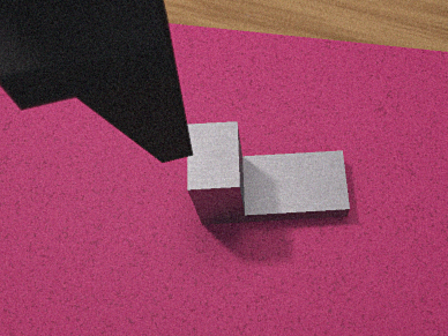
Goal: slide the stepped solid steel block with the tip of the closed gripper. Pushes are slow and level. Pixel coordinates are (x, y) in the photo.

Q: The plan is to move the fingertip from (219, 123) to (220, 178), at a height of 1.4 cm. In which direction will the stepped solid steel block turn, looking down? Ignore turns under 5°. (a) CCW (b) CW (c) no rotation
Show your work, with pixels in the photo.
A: In the photo, it goes mostly down.
The center of mass is at (245, 179). Projected to the push's height, it's at (246, 183).
The push's line passes left of the center of mass.
Pushing down, left of the center of mass, turns it counterclockwise.
Answer: a
